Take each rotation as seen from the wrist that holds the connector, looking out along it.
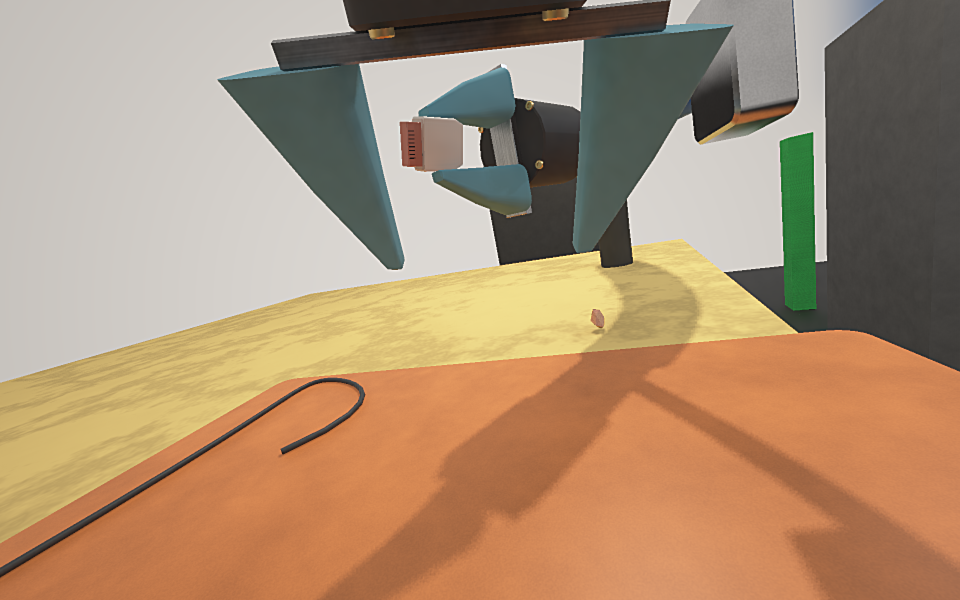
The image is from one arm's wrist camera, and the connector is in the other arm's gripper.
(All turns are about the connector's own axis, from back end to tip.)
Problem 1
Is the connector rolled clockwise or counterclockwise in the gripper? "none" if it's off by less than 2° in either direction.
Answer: Counterclockwise
